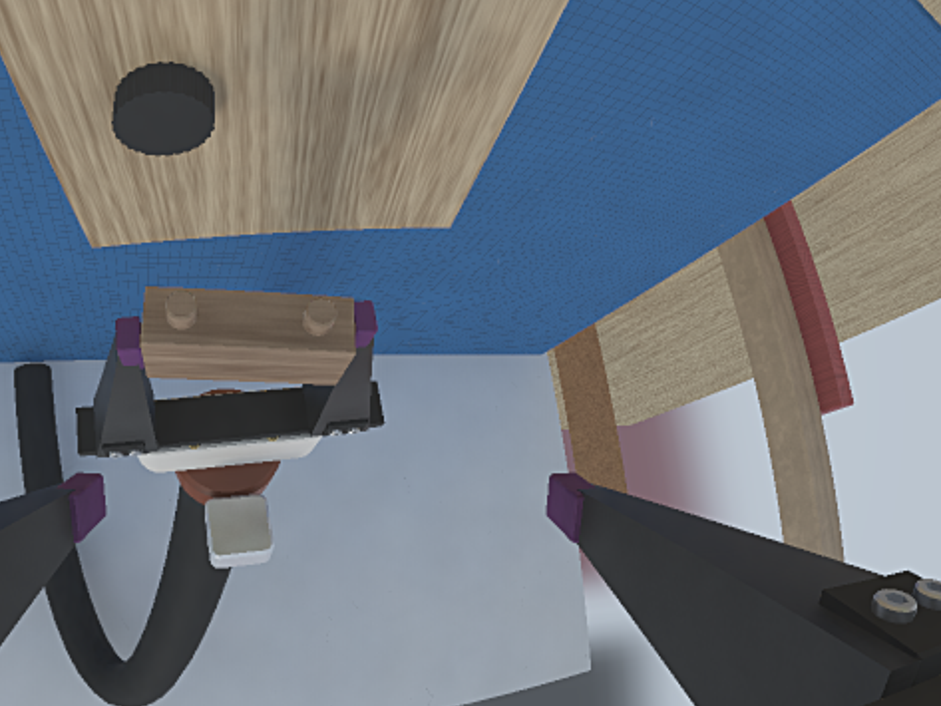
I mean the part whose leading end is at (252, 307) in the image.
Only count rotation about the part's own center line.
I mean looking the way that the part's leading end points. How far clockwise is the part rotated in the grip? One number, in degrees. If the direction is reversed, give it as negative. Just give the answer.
-8
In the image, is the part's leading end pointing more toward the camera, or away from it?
Toward
